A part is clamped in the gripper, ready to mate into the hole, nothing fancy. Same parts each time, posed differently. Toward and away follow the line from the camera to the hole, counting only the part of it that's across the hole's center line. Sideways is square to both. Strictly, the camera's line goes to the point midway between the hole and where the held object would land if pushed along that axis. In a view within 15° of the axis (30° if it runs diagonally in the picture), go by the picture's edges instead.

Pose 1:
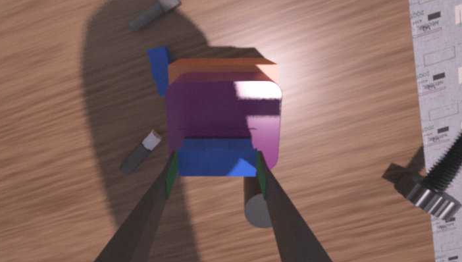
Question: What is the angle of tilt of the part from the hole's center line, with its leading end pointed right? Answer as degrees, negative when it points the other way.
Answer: 0
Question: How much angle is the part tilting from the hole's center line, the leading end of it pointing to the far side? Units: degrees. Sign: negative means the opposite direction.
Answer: 0
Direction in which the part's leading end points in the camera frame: [0.01, -0.29, 0.96]
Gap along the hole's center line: 3.9 mm

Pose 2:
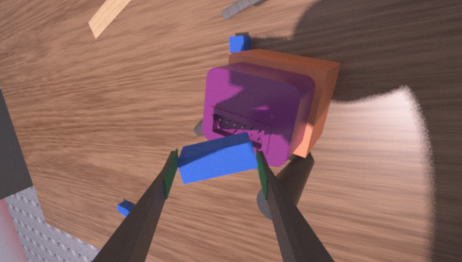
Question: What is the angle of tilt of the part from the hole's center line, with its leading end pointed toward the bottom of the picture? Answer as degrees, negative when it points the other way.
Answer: -19
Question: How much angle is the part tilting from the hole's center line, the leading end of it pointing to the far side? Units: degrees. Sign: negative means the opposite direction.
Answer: 26
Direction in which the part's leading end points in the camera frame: [0.01, -0.29, 0.96]
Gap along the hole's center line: 31.3 mm

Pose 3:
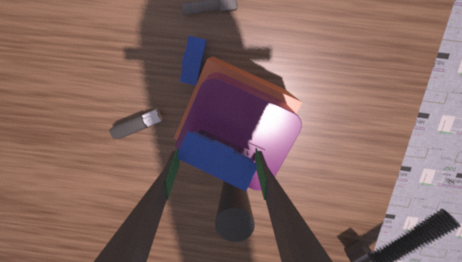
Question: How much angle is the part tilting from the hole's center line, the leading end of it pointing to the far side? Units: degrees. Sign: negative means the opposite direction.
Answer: 15
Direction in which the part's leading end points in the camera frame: [0.03, 0.00, 1.00]
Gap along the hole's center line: 11.1 mm

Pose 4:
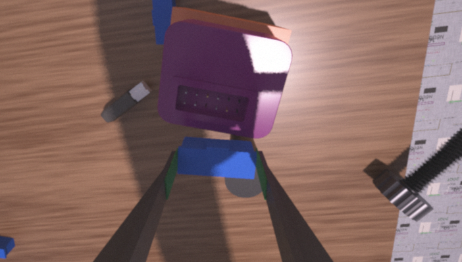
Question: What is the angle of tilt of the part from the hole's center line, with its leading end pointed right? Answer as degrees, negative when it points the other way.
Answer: -1
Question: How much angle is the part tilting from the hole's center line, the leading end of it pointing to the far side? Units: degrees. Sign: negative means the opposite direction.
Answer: 5
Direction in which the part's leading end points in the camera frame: [0.00, -0.29, 0.96]
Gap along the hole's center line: 2.5 mm

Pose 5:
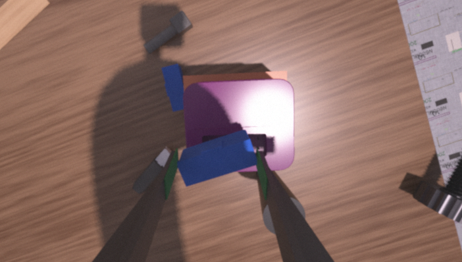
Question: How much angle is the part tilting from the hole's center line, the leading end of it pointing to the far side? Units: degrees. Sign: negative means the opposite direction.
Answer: -9
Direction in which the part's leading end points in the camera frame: [0.01, -0.29, 0.96]
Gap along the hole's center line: 8.0 mm

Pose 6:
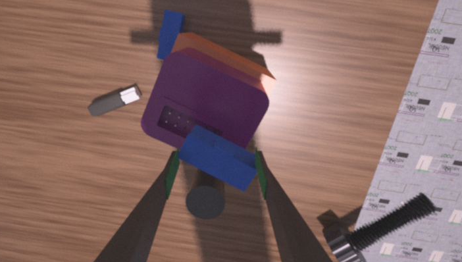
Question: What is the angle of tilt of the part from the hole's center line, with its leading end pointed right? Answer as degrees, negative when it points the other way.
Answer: 3
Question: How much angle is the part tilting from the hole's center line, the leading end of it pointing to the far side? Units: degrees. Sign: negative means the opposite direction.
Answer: -2
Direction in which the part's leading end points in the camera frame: [0.12, -0.33, 0.93]
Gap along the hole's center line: 9.5 mm

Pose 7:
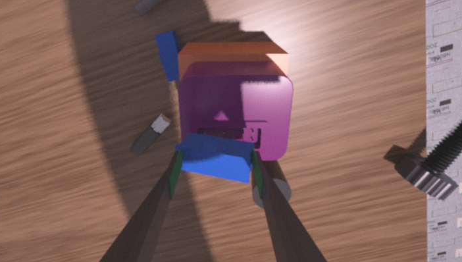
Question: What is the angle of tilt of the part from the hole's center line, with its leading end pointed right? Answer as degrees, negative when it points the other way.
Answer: 17
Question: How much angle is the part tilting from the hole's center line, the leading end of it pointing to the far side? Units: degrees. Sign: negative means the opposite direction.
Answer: 0
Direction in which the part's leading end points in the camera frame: [0.30, -0.40, 0.87]
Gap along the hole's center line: 11.2 mm

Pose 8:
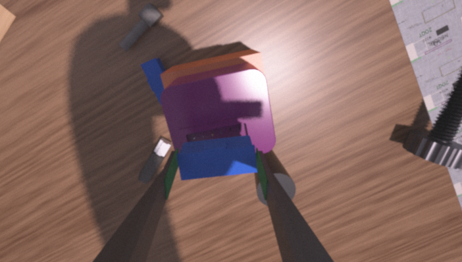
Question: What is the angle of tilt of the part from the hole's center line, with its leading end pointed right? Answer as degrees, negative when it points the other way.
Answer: 1
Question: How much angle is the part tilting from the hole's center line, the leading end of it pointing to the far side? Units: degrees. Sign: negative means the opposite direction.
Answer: 0
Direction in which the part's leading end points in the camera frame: [0.01, -0.29, 0.96]
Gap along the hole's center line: 17.1 mm
